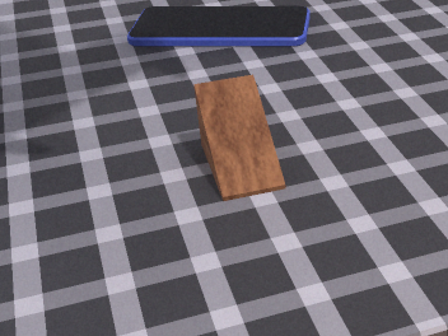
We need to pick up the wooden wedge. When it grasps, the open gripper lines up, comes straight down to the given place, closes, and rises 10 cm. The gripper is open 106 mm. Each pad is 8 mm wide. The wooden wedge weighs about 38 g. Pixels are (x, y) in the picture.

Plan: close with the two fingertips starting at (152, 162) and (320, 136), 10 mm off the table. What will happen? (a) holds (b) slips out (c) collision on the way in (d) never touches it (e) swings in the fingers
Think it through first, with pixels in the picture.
Way in: clear.
The fingers overlap it by 20 mm from their tips.
Width at the pads: 38 mm
Once gripped, the pads press on it head-on.
Weight: about 38 g
Center of mass: (236, 137), 6 mm horizontally from the middle of where it's gripped
The pads can hold that.
Answer: a
